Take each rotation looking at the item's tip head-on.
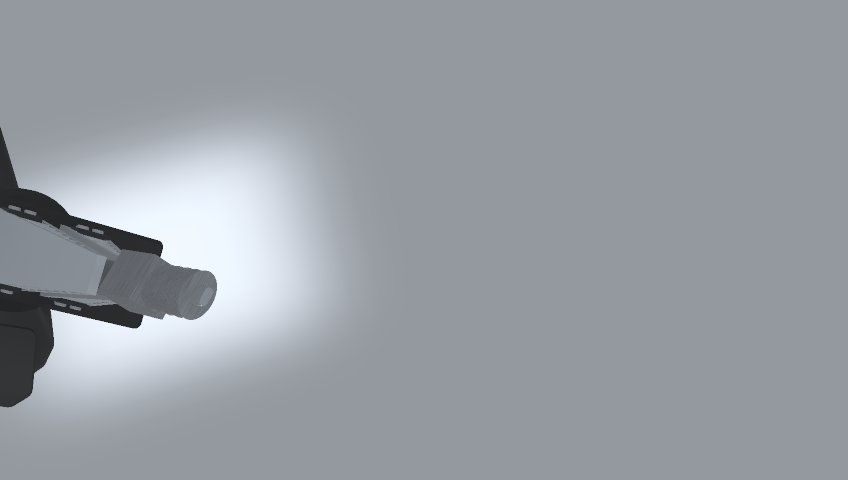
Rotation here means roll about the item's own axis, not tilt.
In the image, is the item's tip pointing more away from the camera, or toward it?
toward

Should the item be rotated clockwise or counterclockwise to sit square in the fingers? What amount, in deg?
17° counterclockwise
